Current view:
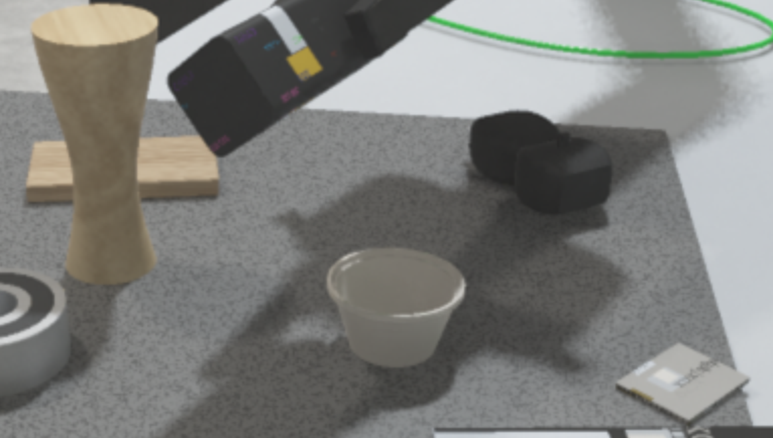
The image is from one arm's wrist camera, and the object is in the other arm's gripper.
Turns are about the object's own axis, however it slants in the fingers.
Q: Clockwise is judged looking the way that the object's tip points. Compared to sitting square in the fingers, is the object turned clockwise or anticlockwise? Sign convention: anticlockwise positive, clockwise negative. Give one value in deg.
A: -20
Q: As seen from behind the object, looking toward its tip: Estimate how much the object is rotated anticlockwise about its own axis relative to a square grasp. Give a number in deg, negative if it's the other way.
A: -20
